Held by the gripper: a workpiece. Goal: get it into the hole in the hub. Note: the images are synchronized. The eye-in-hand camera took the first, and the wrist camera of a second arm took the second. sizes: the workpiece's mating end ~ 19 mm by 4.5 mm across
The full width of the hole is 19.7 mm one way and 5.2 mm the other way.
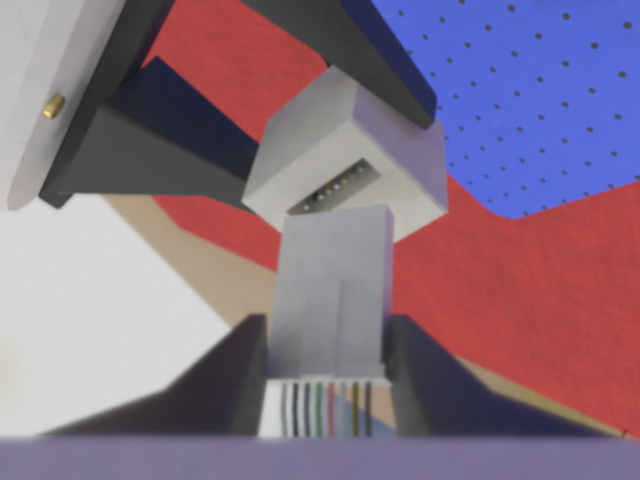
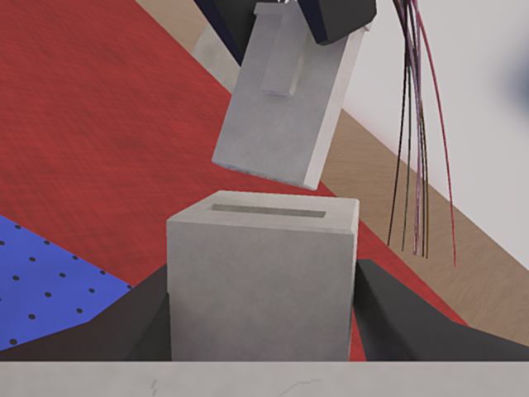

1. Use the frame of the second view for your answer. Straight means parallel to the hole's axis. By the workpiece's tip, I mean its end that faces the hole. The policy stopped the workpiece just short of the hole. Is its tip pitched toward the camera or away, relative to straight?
Its tip is pitched toward the camera.
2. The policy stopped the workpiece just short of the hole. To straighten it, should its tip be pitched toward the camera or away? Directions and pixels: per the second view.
Its tip should be pitched away from the camera.
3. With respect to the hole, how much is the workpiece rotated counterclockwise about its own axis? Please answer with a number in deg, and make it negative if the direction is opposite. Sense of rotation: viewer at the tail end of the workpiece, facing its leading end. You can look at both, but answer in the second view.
-23
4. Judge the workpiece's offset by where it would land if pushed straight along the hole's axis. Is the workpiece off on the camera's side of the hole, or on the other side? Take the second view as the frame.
the other side
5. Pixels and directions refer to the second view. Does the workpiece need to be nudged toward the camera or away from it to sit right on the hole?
Toward it
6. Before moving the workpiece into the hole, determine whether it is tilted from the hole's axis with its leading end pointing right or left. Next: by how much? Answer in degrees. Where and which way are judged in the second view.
left, 16°
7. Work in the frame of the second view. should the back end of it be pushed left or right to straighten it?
left
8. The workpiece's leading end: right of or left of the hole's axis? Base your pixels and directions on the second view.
left
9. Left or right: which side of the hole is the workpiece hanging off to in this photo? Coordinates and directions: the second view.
left
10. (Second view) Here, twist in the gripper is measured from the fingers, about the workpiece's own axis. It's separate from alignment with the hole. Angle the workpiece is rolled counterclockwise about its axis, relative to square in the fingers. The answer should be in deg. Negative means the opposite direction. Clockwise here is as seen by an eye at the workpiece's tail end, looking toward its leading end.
+23
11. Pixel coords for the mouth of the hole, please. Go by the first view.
x=332, y=194
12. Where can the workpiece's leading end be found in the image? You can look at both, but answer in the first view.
x=338, y=215
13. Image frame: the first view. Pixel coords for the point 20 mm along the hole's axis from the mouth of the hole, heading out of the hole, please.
x=318, y=274
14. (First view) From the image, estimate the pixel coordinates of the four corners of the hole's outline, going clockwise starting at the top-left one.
x=285, y=211, x=362, y=157, x=382, y=176, x=304, y=227
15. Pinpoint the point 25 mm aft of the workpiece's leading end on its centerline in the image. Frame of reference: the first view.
x=327, y=355
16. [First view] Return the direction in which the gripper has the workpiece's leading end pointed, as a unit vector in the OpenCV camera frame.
[0.08, -0.90, 0.43]
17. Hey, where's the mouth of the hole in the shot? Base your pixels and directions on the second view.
x=265, y=210
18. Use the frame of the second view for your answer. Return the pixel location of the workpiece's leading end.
x=261, y=176
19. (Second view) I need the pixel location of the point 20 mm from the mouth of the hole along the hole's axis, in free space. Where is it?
x=268, y=87
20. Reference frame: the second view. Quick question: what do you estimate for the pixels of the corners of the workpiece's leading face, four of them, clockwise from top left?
x=210, y=162, x=302, y=185, x=315, y=191, x=226, y=168
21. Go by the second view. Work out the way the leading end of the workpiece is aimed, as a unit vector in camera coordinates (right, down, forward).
[-0.30, 0.95, -0.04]
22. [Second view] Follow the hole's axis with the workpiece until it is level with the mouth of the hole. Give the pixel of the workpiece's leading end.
x=260, y=208
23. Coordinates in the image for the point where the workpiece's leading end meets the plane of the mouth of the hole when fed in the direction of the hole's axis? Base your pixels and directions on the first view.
x=341, y=195
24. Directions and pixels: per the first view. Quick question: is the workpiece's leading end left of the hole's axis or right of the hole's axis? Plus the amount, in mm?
right, 1.7 mm
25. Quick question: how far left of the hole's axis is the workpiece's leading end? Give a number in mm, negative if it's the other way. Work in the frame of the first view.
-1.7
